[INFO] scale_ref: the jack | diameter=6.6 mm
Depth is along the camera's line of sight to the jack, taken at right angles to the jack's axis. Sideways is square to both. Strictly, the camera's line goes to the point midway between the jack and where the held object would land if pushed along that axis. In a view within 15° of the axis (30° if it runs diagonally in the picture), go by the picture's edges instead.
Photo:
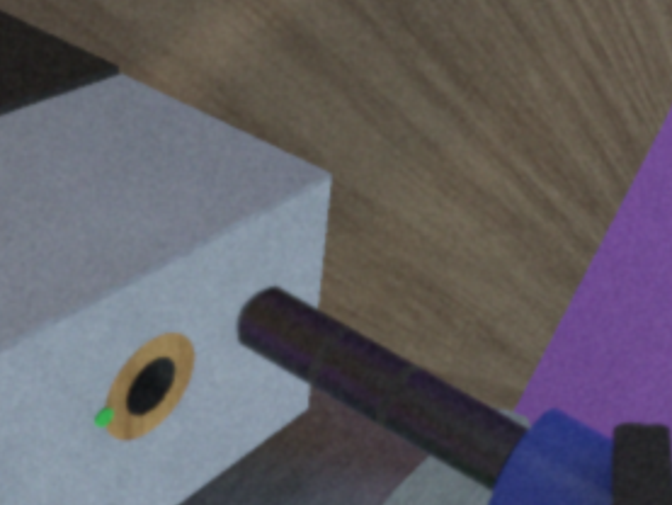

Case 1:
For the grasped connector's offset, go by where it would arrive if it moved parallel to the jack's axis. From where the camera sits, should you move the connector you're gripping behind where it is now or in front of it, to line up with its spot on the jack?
Behind
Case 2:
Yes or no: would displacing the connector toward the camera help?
No
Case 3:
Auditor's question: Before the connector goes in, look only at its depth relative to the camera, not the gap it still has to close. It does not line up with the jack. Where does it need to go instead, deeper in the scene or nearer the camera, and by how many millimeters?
Deeper in the scene, 8.4 mm
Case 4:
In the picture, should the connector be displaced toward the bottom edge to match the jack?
Yes
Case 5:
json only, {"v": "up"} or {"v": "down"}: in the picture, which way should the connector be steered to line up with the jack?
{"v": "down"}
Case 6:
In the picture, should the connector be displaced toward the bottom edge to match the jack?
Yes
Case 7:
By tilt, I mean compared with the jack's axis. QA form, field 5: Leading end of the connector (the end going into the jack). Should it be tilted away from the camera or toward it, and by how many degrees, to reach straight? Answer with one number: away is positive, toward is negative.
4°
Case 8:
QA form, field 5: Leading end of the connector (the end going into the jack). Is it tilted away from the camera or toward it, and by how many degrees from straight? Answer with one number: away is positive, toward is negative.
-4°
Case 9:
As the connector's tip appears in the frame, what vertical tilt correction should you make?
Tip tilted down
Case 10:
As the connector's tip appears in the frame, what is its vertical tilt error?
Tip tilted up
